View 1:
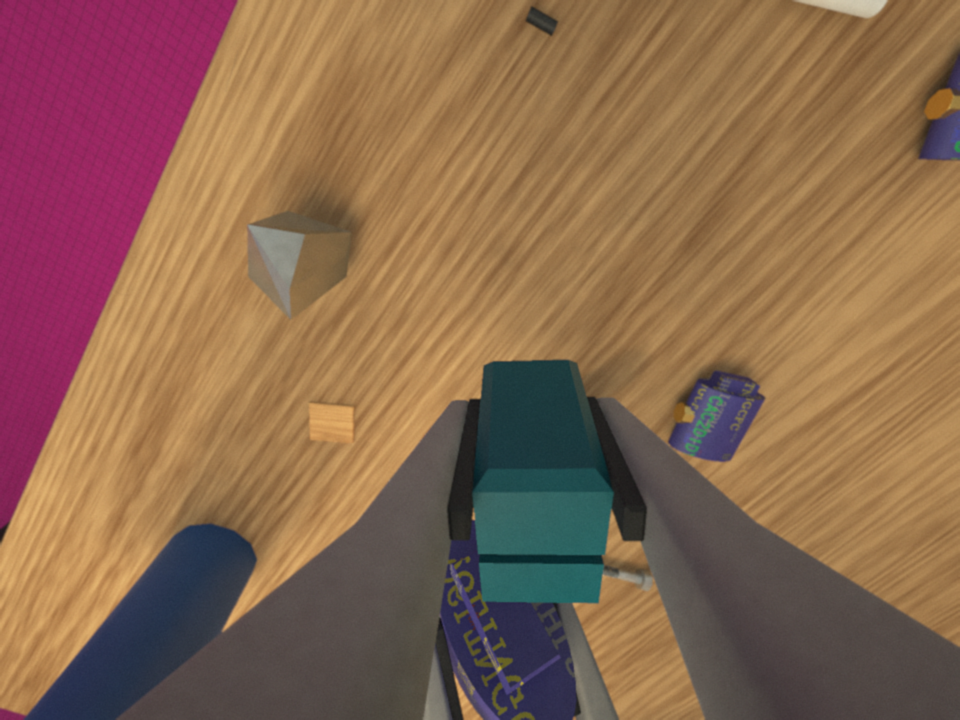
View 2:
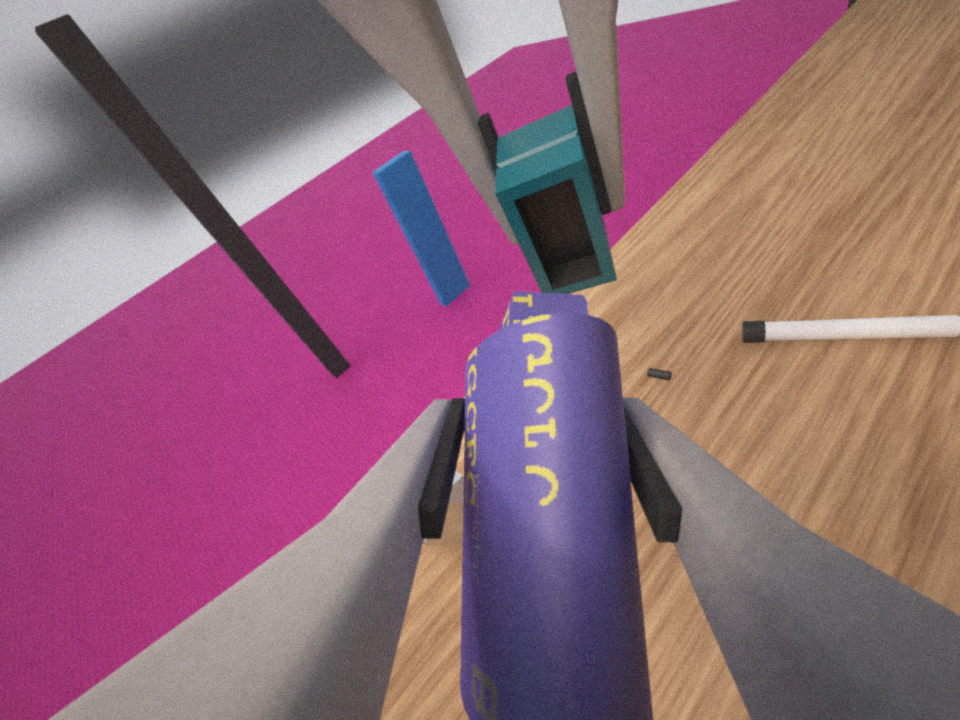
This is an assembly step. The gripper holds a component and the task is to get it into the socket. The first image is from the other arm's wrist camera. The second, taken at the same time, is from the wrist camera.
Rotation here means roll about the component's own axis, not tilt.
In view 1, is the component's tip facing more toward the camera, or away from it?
Toward
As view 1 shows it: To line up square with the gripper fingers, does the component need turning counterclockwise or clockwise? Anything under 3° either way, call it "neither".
Clockwise
